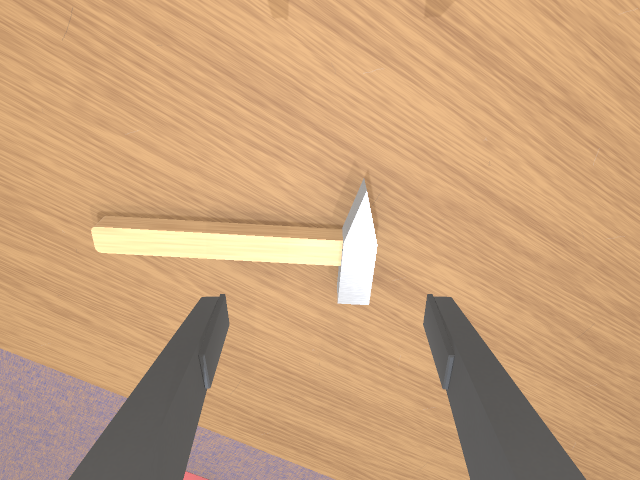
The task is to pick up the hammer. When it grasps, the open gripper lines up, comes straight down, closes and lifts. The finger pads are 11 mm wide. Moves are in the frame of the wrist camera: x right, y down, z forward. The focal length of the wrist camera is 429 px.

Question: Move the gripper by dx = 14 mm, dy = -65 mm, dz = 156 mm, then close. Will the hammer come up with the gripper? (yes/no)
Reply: no
